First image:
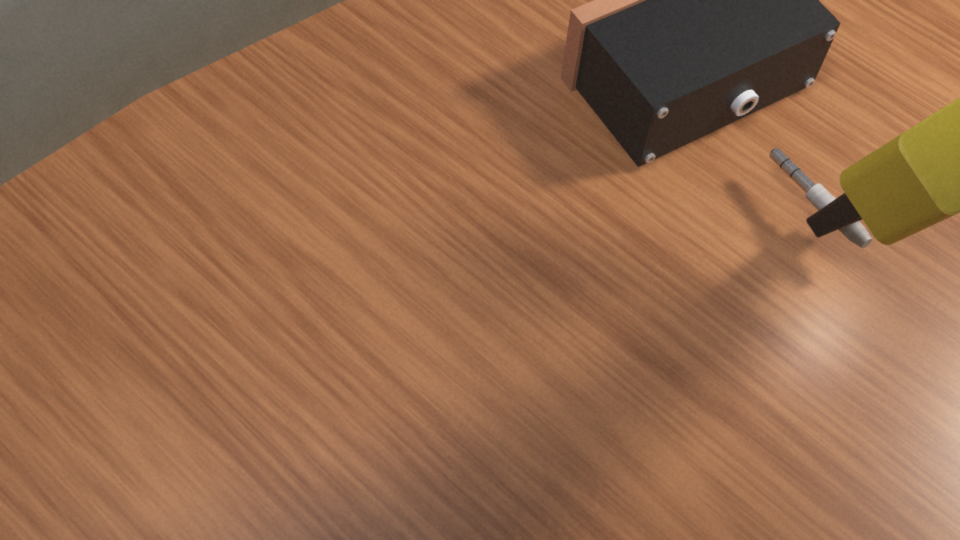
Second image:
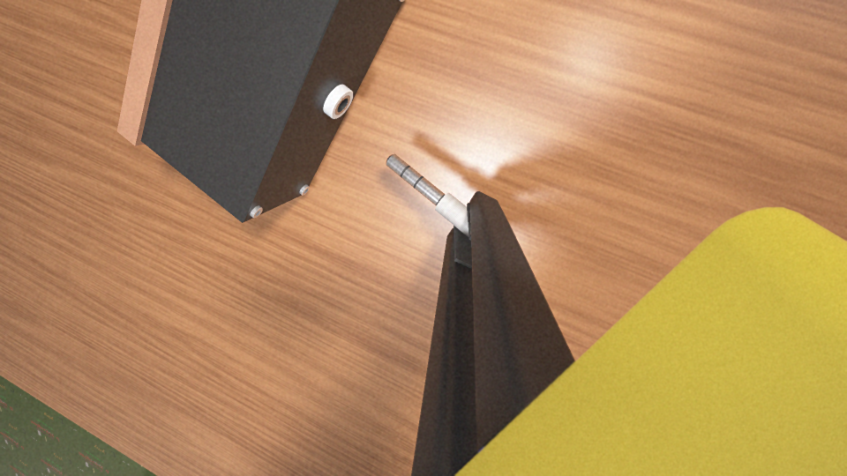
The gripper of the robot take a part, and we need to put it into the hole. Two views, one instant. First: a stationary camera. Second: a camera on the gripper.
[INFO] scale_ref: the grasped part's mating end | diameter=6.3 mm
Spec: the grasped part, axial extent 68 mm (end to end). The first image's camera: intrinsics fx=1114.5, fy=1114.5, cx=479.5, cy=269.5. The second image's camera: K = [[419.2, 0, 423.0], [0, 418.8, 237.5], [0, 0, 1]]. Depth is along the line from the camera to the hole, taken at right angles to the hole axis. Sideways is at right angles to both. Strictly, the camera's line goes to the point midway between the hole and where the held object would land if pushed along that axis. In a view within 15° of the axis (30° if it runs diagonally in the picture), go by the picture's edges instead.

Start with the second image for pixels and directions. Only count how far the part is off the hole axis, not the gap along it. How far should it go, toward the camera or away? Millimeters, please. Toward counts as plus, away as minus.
+2.6 mm
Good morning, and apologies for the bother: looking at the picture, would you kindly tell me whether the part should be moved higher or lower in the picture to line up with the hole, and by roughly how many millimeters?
Higher, by 5.7 mm
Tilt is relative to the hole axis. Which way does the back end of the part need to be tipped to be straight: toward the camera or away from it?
The back end needs to be tipped away from the camera.
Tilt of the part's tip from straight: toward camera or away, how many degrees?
Away, 5°
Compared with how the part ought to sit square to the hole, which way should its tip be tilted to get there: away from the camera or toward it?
Toward it
